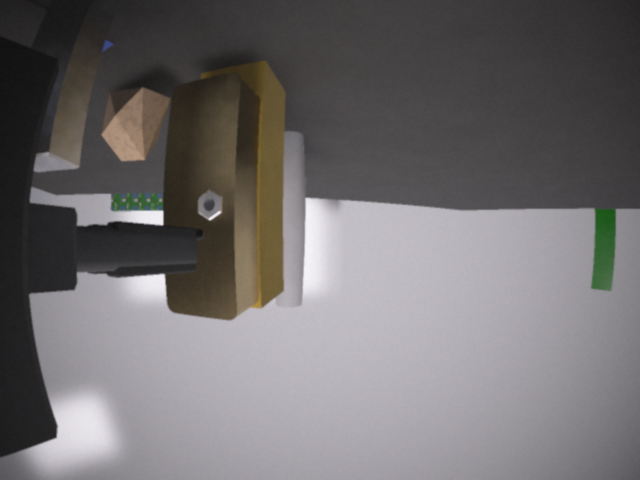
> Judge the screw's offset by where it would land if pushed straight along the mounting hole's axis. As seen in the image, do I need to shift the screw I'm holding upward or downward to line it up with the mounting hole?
upward
